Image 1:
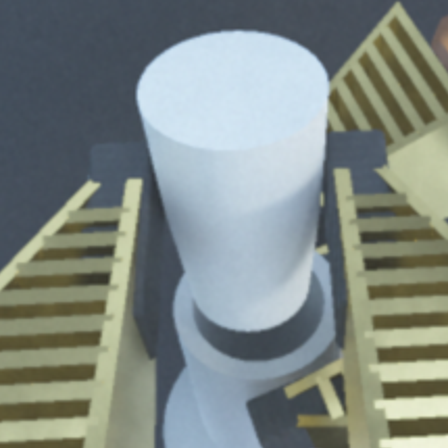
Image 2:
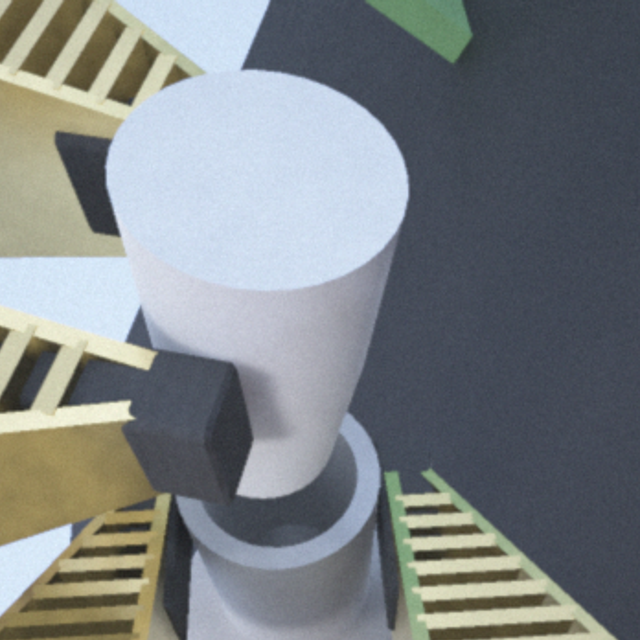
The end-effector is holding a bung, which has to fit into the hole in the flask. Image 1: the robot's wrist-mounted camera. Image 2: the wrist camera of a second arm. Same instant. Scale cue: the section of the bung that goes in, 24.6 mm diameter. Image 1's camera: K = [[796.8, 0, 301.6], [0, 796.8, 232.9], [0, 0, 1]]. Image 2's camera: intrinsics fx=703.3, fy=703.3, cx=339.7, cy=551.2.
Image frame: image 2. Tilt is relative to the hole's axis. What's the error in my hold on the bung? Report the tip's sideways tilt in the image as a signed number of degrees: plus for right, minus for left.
-5.2°
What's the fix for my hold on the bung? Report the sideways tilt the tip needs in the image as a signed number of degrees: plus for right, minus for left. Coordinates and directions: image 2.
5.2°
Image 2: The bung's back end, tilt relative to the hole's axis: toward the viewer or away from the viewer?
Toward
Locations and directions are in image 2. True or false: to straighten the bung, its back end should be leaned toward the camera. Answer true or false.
false
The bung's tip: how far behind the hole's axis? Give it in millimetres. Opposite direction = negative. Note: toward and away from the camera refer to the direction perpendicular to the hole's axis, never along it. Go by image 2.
1.5
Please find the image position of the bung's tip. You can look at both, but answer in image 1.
(250, 283)
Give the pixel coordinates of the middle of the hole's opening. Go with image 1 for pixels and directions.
(258, 302)
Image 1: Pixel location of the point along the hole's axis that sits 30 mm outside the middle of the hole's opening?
(247, 203)
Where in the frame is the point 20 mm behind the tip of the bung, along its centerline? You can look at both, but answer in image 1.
(243, 204)
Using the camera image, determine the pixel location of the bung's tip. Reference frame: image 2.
(262, 433)
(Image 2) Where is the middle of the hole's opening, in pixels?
(277, 474)
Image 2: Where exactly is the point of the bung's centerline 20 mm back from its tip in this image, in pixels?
(261, 344)
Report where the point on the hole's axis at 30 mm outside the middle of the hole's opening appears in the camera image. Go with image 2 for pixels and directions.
(256, 345)
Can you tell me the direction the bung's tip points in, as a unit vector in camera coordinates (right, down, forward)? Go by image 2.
[-0.10, 0.37, 0.92]
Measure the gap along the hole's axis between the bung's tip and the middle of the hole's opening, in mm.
9.5
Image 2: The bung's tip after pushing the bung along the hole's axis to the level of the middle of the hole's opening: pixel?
(268, 467)
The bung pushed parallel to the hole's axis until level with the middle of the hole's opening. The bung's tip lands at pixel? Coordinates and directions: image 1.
(254, 310)
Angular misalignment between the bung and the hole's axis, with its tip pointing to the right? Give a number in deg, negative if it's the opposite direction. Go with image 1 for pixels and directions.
-1.0
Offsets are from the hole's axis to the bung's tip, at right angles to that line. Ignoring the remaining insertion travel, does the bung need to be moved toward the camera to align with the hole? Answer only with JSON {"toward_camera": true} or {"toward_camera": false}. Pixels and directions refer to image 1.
{"toward_camera": false}
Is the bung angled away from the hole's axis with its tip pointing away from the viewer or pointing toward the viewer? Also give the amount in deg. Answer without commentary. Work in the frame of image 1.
5.9 degrees toward
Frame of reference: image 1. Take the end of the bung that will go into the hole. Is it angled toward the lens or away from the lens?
Toward the lens
